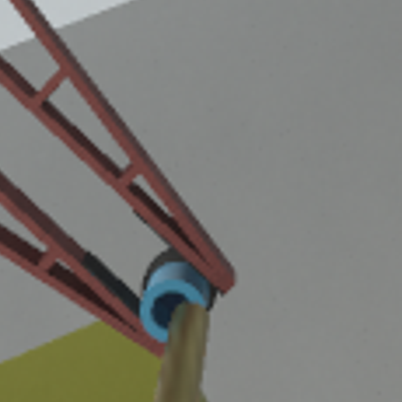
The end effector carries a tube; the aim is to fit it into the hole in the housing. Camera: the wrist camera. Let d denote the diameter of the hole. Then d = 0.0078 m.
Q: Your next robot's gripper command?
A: Tilt the tube's tail end 6.5 deg toward the top of the picture, pivoting on its tip. Shift the tube 3.6 mm to the left and 0.8 mm toward the top of the picture. Then push it straight in.

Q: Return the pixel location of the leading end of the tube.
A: [190, 319]

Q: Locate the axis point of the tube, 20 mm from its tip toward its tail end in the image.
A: [184, 358]

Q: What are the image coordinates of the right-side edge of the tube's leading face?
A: [209, 320]

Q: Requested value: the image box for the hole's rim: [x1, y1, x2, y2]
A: [152, 292, 192, 331]

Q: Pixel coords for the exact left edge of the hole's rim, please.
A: [152, 311]

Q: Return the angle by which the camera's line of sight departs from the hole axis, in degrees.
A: 13.3

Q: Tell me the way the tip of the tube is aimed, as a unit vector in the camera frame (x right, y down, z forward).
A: [0.10, -0.28, 0.95]

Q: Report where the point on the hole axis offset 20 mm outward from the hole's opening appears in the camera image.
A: [165, 336]

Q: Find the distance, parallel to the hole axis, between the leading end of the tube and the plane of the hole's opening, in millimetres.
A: Unclear when looking along the axis: probably 0 to 7 mm. A side view would help.

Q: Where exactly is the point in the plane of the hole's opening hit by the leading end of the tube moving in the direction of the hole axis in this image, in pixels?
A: [191, 316]

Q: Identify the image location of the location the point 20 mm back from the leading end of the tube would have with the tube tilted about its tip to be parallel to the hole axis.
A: [184, 345]
